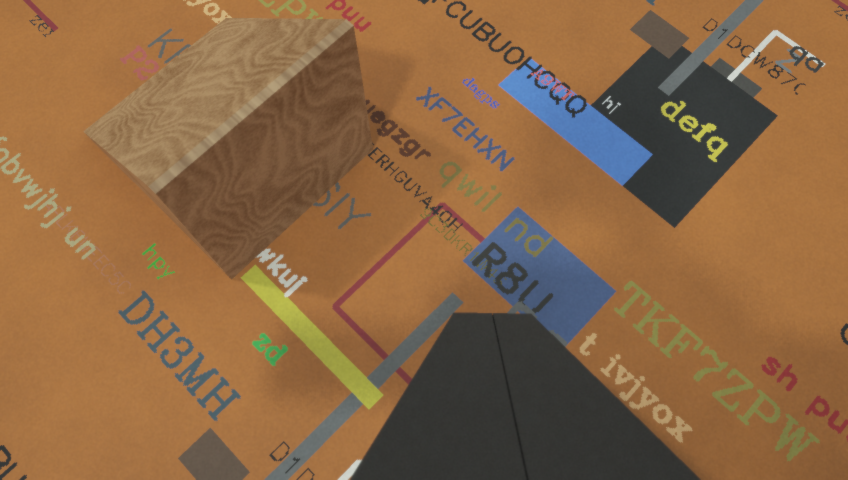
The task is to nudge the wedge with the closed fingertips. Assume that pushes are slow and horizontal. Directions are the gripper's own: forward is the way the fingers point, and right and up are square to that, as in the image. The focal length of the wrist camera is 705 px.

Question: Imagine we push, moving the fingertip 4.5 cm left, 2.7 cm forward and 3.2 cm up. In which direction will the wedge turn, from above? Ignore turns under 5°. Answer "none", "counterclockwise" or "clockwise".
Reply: none
